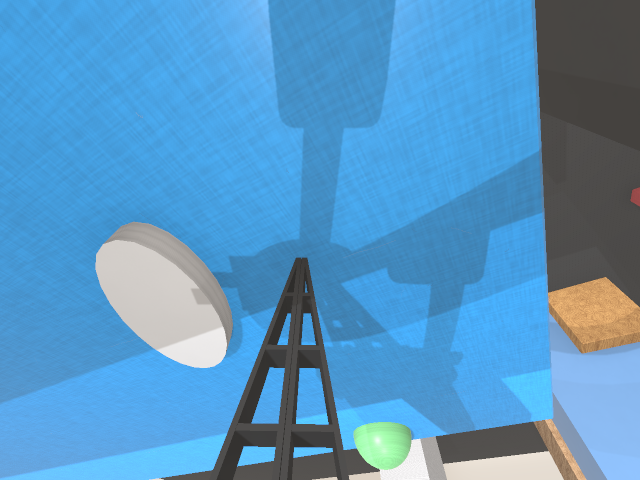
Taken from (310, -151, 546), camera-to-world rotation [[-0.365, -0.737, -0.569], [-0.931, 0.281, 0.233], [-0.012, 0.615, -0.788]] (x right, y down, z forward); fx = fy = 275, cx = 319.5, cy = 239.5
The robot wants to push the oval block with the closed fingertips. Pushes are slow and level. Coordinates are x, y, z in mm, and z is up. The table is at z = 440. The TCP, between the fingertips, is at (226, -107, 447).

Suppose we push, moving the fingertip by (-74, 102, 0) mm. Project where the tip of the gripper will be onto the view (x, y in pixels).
(215, 370)

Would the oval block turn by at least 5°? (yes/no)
no
